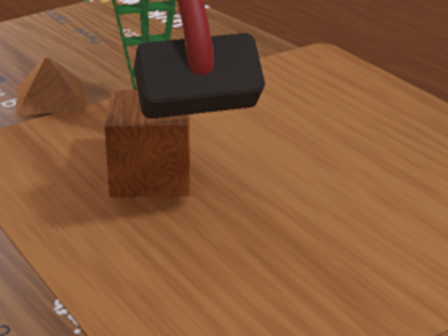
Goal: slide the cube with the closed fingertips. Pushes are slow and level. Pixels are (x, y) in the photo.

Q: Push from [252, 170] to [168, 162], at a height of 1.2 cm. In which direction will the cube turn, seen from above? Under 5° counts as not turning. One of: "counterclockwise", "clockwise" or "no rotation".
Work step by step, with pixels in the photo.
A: In the photo, it goes mostly left.
The center of mass is at [149, 142]. Projected to the push's height, it's at [150, 160].
The push's line passes through the center of mass.
Pushing left, through the center of mass, slides it with almost no turn.
Answer: no rotation
